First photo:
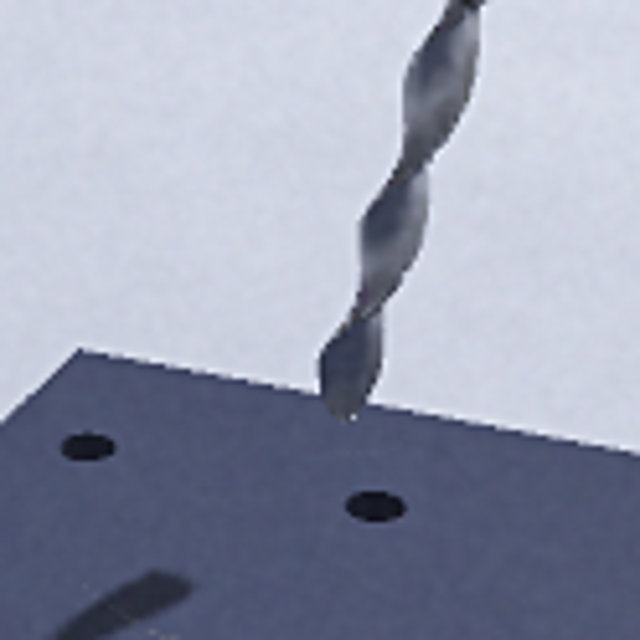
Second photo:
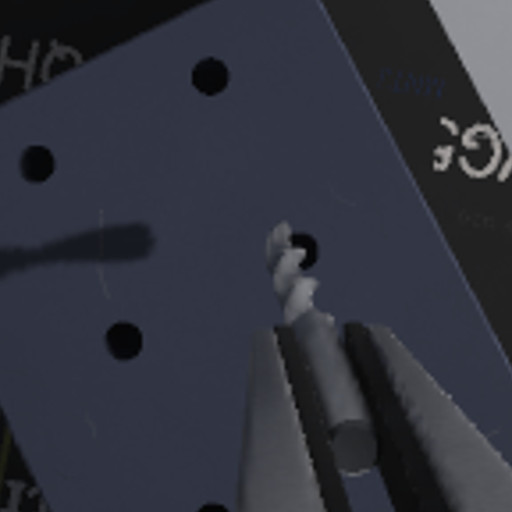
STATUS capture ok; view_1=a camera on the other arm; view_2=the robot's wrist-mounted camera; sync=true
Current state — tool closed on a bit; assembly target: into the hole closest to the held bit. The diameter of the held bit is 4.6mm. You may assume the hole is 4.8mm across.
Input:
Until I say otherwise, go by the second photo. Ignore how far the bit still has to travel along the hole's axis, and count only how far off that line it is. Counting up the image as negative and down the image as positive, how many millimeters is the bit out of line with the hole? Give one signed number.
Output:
-1.7 mm
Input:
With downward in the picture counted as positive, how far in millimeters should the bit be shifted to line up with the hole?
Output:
+1.7 mm
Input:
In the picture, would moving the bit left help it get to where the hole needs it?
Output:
No
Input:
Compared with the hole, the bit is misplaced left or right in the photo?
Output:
Left
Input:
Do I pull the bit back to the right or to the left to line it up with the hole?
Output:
right
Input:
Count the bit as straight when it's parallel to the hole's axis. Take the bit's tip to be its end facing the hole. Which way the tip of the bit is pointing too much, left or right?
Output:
It points too much to the left.
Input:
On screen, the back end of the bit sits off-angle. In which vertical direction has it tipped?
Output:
Down
